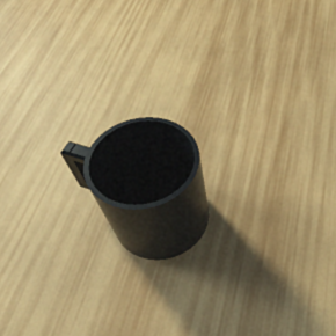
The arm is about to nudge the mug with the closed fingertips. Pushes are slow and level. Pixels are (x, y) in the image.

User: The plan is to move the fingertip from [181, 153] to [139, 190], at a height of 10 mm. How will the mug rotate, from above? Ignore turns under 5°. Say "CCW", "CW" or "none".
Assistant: CCW
